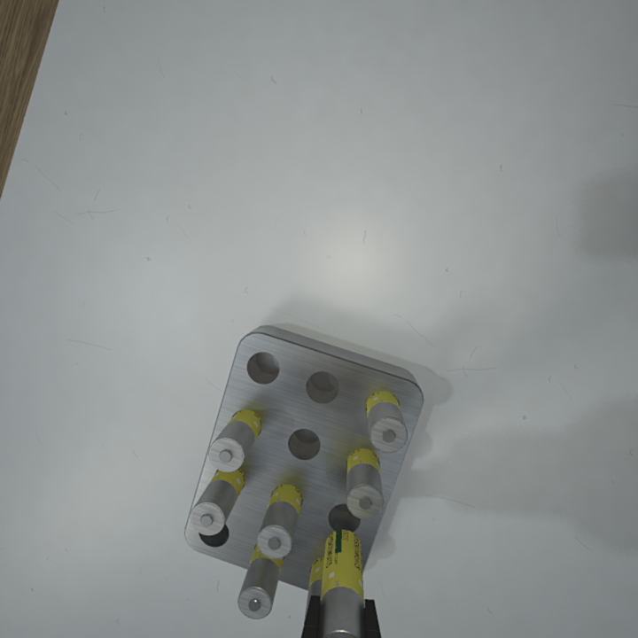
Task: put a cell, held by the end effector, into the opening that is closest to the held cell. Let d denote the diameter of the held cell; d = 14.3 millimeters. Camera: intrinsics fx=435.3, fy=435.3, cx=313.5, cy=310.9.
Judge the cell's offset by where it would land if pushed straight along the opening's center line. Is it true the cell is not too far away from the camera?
Yes
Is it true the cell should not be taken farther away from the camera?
No
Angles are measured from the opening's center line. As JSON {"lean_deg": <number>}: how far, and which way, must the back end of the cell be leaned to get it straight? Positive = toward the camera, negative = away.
{"lean_deg": -2}
